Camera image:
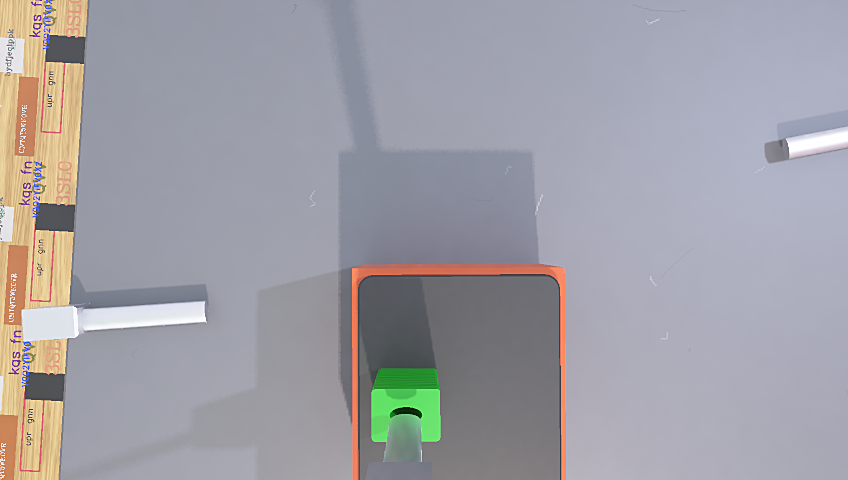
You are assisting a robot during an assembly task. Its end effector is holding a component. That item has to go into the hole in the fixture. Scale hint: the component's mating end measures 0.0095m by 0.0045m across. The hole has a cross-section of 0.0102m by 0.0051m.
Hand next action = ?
It's lined up and straight, so slide it straight in.

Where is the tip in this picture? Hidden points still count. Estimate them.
(405, 421)

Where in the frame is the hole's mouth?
(405, 415)

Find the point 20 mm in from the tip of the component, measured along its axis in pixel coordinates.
(403, 442)

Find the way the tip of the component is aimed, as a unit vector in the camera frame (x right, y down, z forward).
[-0.01, 0.01, 1.00]

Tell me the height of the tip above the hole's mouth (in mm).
7 mm

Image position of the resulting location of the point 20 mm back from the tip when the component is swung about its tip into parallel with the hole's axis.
(403, 442)

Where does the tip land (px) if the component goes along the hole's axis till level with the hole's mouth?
(405, 415)

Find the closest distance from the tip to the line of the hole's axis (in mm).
0 mm
